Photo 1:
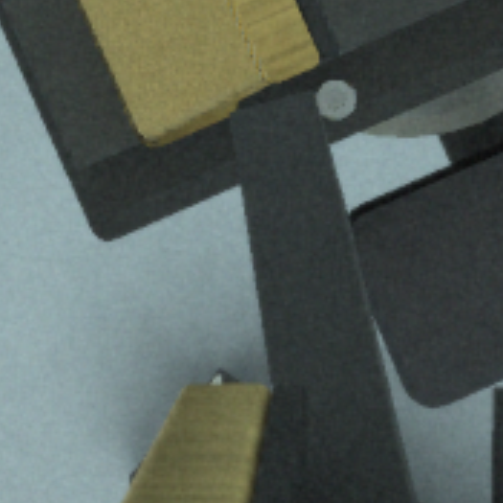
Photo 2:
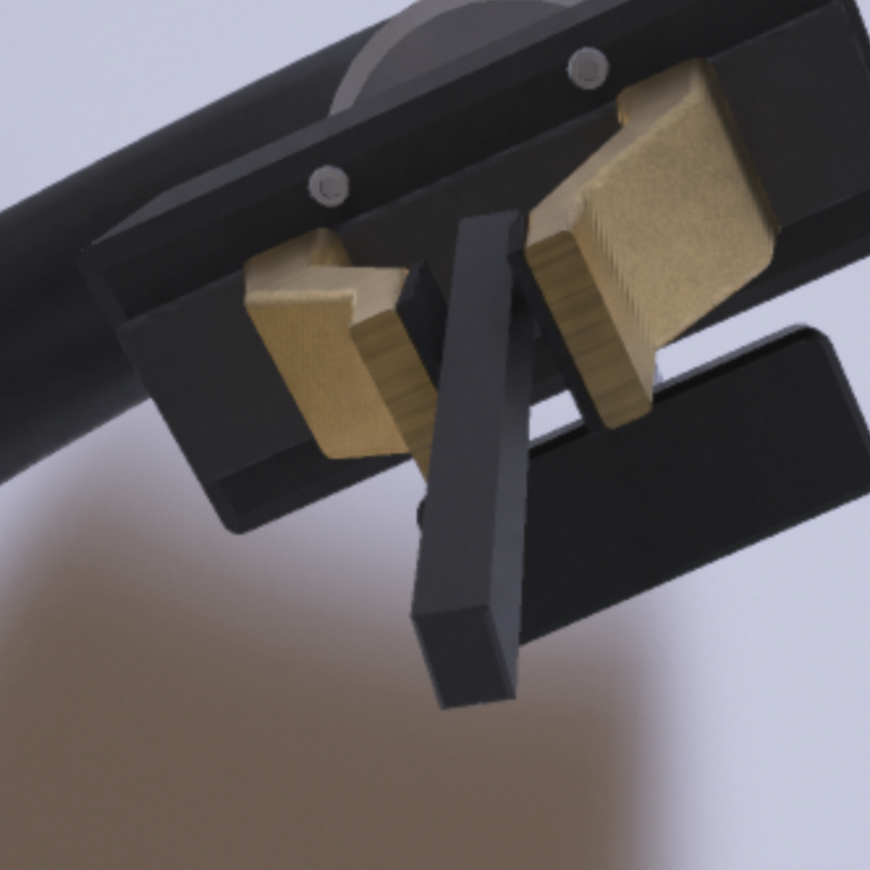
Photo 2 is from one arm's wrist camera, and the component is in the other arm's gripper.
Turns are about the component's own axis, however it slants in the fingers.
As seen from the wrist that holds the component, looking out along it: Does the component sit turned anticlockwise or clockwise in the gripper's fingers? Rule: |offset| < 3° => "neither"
Anticlockwise
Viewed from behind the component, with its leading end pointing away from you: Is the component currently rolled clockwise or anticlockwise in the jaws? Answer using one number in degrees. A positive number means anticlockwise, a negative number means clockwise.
13
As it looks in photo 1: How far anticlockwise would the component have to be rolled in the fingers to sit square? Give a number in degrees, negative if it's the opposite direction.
-13
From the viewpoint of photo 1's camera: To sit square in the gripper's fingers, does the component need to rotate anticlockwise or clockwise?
Clockwise
